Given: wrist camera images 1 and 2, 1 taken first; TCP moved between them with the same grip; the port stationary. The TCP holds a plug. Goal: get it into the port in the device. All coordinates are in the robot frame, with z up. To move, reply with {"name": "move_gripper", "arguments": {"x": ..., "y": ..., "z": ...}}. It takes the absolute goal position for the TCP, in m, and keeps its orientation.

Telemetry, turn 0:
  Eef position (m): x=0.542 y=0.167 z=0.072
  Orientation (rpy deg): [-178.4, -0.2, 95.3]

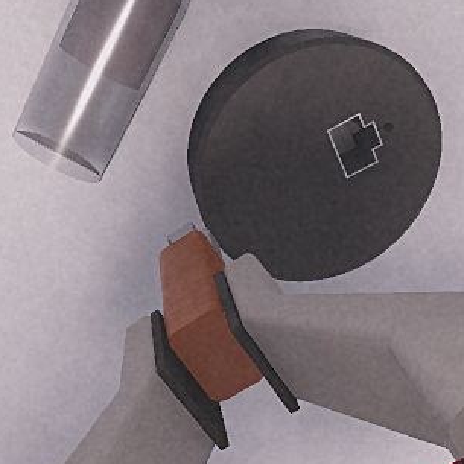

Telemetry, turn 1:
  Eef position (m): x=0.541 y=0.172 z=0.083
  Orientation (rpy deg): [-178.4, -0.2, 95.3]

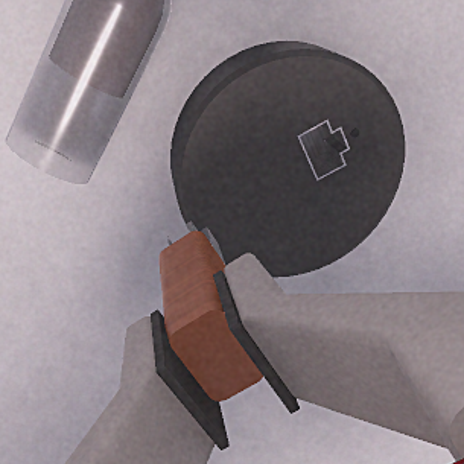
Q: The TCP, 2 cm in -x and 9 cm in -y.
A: {"name": "move_gripper", "arguments": {"x": 0.521, "y": 0.082, "z": 0.083}}

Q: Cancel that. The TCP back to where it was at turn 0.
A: {"name": "move_gripper", "arguments": {"x": 0.542, "y": 0.167, "z": 0.072}}
